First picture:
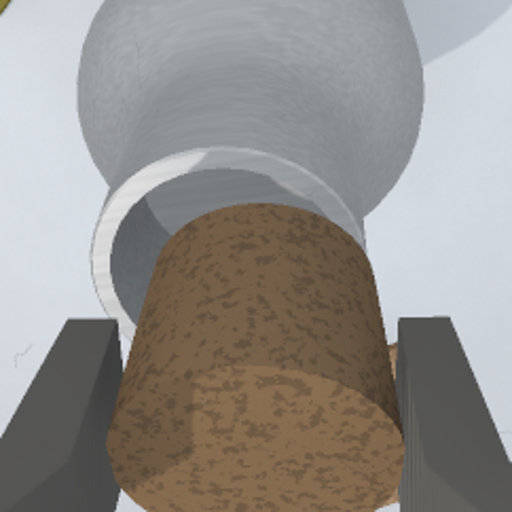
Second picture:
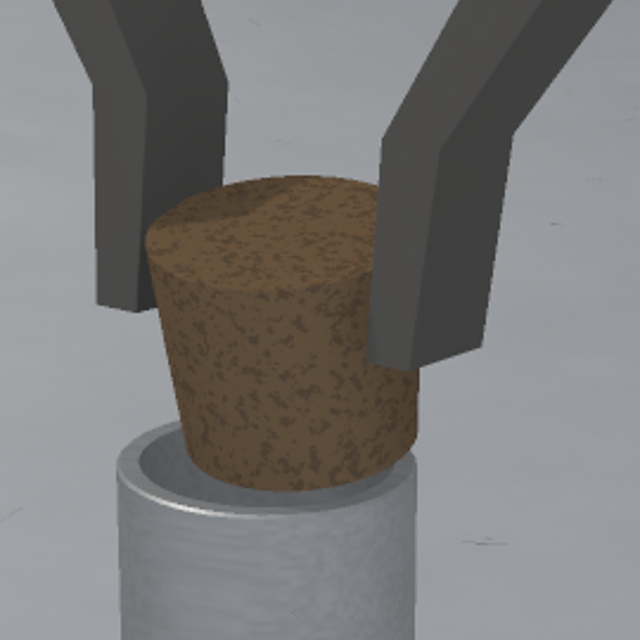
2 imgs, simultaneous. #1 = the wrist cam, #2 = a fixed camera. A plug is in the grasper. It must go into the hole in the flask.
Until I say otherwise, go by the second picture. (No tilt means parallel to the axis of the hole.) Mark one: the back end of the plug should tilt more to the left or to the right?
right

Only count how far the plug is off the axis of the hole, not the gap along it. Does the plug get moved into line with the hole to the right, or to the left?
left

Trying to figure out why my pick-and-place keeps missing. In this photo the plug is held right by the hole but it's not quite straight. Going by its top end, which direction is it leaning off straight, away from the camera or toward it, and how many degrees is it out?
Toward the camera, 7°

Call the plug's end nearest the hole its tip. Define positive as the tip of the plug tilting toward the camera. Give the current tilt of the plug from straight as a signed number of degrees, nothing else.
-7

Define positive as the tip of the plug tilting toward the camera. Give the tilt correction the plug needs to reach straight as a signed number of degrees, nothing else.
7

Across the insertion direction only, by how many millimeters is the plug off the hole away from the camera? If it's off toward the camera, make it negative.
-2.4 mm

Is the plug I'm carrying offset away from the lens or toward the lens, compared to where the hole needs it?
It's offset toward the lens.
